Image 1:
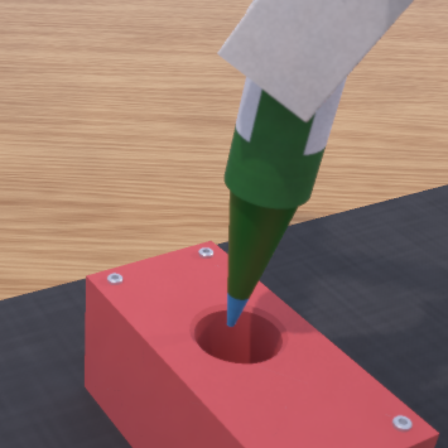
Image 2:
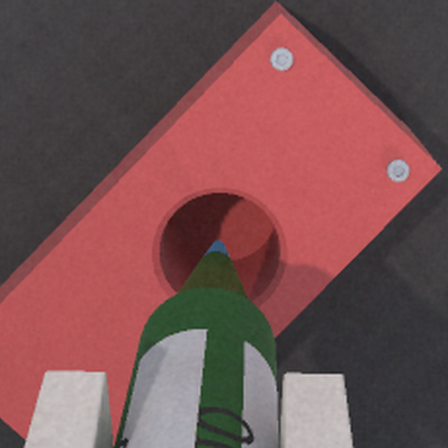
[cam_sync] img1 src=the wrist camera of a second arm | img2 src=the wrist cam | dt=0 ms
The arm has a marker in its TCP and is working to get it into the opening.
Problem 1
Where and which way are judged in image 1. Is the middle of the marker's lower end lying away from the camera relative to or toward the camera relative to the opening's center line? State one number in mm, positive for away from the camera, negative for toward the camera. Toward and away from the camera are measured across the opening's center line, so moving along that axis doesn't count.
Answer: 0.1

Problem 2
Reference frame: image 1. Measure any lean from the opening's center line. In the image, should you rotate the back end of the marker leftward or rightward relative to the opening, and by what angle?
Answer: Leftward, 5.2°

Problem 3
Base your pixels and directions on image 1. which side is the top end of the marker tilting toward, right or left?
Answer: right
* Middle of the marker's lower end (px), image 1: [230, 324]
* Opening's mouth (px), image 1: [238, 332]
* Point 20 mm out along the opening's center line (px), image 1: [249, 262]
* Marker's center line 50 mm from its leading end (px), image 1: [281, 133]
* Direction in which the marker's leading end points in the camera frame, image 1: [-0.12, 0.76, 0.63]
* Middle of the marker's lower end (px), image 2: [218, 245]
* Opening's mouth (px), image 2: [219, 253]
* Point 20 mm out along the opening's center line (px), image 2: [215, 292]
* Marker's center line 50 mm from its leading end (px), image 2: [202, 397]
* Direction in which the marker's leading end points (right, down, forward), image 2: [-0.04, -0.19, 0.98]
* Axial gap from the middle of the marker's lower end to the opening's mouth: 1.9 mm
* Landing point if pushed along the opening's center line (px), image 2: [218, 241]
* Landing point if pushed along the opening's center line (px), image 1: [229, 330]
